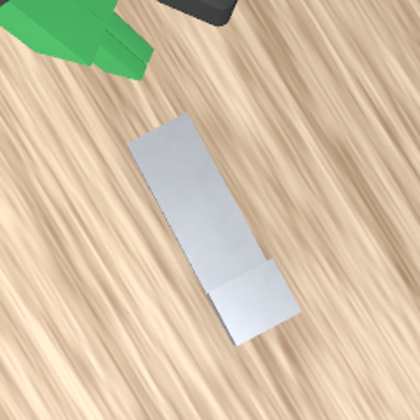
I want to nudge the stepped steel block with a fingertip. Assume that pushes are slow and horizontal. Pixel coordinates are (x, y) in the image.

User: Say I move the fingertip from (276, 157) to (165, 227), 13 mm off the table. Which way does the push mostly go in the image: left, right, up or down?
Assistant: left

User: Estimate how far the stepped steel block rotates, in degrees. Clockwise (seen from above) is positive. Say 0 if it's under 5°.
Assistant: -44
